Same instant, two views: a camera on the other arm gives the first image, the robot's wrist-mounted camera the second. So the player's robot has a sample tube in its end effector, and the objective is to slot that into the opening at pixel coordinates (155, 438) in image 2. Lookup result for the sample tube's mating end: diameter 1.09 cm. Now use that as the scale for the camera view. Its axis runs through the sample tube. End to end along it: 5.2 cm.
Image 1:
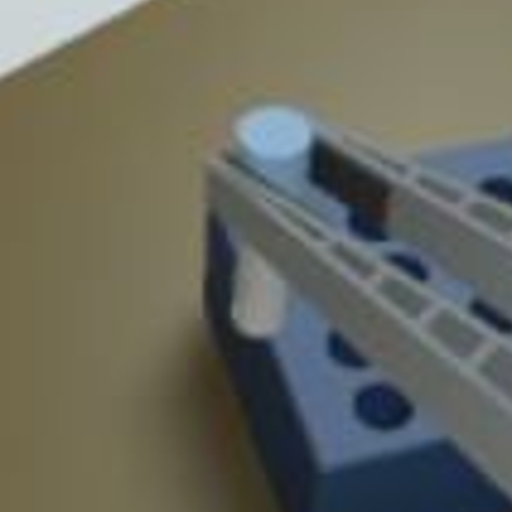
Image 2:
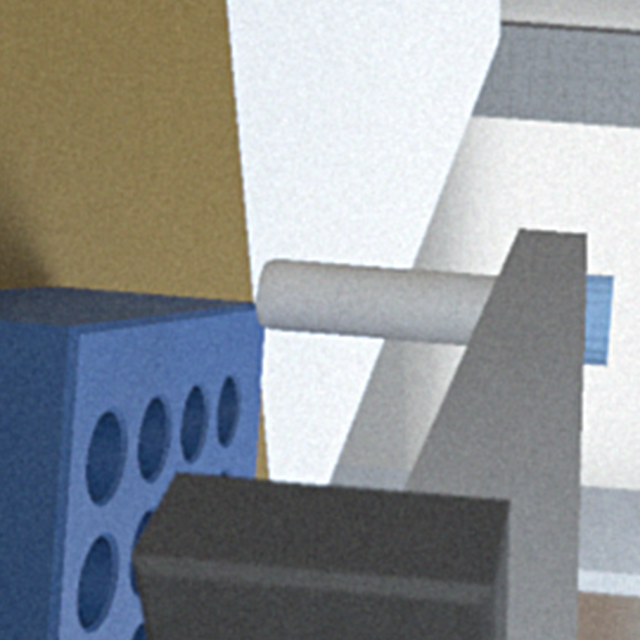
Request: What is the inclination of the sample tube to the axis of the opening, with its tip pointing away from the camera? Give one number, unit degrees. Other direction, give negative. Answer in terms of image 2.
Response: 0
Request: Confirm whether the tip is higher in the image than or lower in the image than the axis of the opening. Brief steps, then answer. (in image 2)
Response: Tip at (266, 293), opening at (155, 438)
Gap along the axis ≈ 14.8 mm
Pushed straight in, it lands at (168, 285)
Its miss has a component of 153.1 px up in the image
Scale that way ≈ 6.68 px/mm
Offset = 153.1 / 6.68 = 22.9 mm
So: Higher
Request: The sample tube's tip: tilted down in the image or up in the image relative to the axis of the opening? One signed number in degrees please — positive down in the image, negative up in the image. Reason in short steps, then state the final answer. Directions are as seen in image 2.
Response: Tip at (266, 293)
50 mm back along its center line: (598, 320)
If it were straight, that would be at (598, 320)
The difference has a component of 0.0 px down in the image
At about 6.72 px/mm, that's 0.0 / 6.72 = 0.0 mm
Its rear end leans asin(0.0 / 50) = 0° that way
So: 0
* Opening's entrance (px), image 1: (356, 345)
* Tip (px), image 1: (258, 318)
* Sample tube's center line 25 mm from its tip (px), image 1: (265, 235)
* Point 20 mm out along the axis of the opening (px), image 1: (366, 284)
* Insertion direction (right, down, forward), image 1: [0.02, 0.78, 0.62]
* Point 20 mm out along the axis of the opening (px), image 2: (287, 449)
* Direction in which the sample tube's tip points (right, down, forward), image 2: [-1.00, -0.08, 0.04]
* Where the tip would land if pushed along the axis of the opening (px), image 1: (254, 363)
